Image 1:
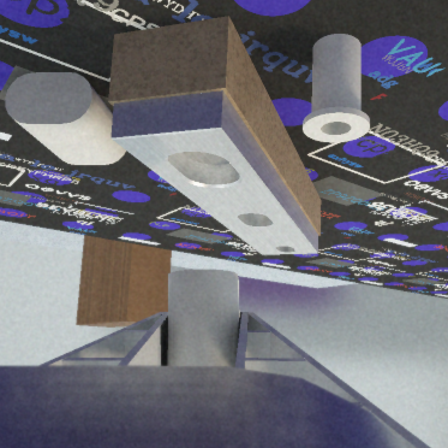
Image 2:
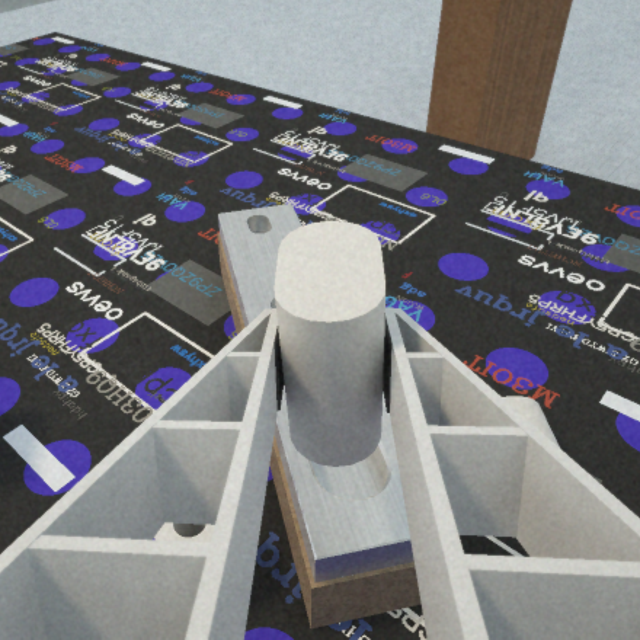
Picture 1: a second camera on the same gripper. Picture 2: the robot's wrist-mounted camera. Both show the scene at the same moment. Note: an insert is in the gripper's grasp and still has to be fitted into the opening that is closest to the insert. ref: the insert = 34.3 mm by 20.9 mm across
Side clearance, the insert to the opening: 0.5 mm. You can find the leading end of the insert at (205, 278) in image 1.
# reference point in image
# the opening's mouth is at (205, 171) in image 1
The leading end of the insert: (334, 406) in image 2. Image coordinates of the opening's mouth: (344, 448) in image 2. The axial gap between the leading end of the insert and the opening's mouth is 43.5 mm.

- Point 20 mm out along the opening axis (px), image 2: (346, 404)
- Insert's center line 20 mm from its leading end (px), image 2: (332, 343)
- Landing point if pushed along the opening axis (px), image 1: (211, 147)

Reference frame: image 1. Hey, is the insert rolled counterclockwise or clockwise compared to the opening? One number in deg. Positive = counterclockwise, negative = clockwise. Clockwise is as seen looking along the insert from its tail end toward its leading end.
-16
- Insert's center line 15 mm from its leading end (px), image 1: (205, 325)
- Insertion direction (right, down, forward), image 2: [0.05, 0.79, 0.61]

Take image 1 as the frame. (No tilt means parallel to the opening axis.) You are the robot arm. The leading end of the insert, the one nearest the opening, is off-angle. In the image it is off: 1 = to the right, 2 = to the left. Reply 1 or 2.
2

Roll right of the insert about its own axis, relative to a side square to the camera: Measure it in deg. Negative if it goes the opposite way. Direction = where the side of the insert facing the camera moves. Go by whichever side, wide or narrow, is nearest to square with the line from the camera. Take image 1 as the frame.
-5
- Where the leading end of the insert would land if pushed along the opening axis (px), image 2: (330, 512)

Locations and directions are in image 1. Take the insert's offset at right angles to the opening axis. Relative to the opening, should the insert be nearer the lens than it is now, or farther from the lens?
Farther

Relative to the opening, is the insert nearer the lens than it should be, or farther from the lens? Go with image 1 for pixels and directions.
Nearer
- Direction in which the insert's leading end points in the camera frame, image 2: [0.11, 0.80, 0.60]
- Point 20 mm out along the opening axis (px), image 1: (202, 223)
